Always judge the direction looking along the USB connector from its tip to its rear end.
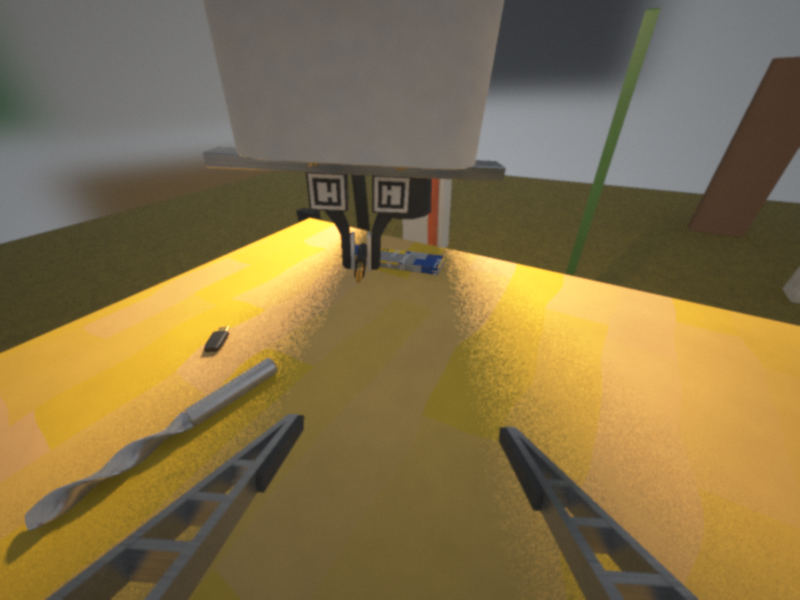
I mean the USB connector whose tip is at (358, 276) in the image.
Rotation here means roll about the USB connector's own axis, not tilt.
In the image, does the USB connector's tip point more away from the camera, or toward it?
Toward
